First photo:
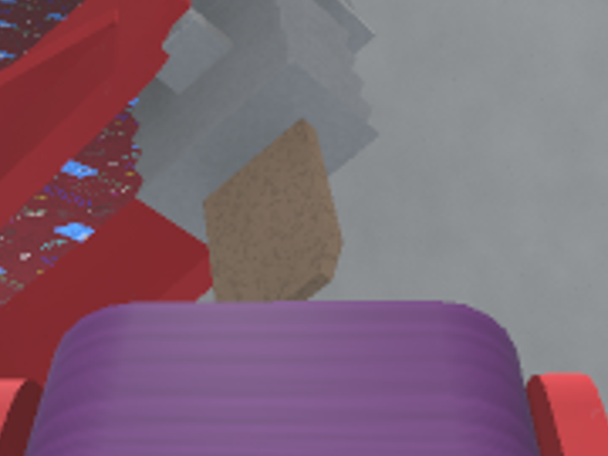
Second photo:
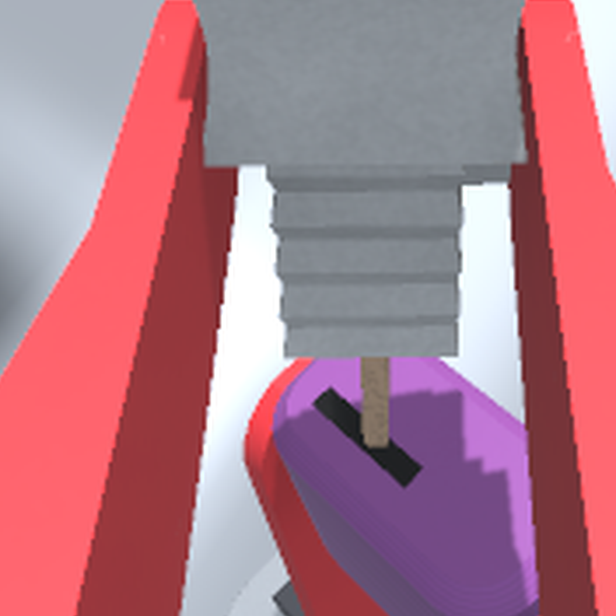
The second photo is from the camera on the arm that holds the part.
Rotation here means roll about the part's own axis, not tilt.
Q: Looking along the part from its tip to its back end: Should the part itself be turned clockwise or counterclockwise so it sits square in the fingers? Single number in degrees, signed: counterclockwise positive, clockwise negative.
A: 0.0
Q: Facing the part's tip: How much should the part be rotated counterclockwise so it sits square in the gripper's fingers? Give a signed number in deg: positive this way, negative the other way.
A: 0.0
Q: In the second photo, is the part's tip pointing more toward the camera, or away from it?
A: away
